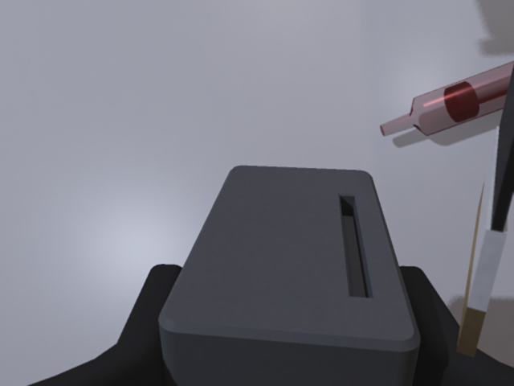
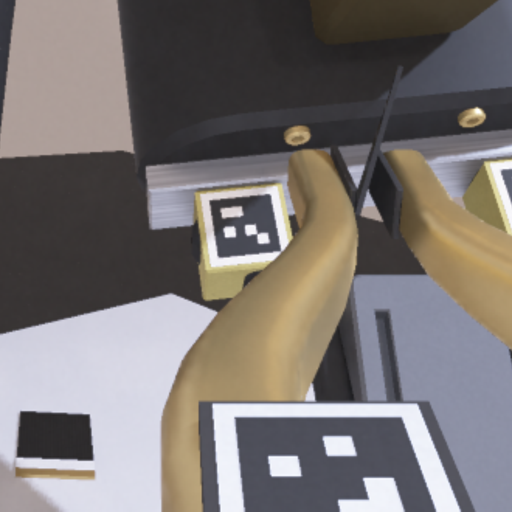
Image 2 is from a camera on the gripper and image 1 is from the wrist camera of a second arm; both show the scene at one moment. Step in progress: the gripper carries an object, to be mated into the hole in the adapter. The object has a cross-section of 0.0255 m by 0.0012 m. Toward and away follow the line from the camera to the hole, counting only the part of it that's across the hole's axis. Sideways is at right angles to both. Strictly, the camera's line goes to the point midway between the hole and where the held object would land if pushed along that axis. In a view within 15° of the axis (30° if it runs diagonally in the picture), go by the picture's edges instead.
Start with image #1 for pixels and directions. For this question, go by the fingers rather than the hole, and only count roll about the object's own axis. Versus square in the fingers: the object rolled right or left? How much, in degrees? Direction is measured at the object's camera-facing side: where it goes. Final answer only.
Left, 21°

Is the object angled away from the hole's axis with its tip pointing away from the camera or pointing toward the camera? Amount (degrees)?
0°

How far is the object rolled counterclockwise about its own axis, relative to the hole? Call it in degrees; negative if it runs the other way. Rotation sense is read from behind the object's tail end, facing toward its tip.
-21

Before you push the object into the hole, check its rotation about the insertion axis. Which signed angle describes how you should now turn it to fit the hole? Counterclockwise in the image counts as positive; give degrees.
+21°

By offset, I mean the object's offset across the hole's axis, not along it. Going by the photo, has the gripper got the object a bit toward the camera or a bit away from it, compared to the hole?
A bit toward the camera, 13 mm.

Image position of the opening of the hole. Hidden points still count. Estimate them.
(353,234)

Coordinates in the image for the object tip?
(476,263)

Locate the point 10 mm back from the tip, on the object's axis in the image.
(500,164)

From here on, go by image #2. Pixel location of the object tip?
(331,279)

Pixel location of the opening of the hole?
(392,384)

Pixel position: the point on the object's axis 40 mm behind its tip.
(374,153)

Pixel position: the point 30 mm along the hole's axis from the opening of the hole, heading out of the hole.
(434,314)

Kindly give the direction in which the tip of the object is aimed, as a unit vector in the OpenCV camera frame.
[0.00, 0.57, 0.82]

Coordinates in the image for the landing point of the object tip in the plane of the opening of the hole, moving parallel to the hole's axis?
(325,295)

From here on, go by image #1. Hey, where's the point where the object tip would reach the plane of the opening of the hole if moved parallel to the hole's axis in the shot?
(462,320)

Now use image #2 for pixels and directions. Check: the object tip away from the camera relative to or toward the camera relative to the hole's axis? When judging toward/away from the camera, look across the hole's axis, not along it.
Away

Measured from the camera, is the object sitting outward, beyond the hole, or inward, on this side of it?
Outward

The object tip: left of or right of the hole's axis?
Left
